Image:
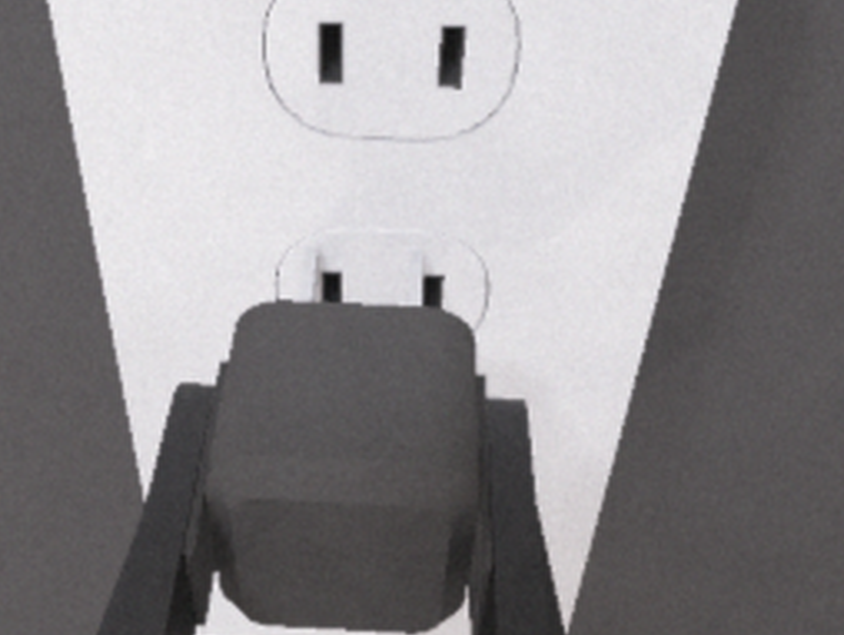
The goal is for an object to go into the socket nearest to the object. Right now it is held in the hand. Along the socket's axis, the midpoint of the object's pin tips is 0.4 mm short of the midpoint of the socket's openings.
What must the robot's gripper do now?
Move the object 0.002 m right and 0.005 m away from the camera. Then guide it straight in.
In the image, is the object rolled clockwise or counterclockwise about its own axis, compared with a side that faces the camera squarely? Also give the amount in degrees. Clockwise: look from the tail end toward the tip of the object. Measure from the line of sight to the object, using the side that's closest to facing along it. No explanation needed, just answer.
Counterclockwise, 2°
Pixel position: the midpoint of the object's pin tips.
(363,265)
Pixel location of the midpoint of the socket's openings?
(381,294)
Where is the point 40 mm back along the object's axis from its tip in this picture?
(342,542)
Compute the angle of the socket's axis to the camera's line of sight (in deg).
42°
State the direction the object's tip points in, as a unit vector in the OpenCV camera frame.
[0.05, -0.71, 0.71]
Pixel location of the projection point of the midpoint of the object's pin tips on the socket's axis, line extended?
(381,296)
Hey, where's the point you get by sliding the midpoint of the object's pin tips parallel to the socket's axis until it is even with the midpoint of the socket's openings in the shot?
(363,263)
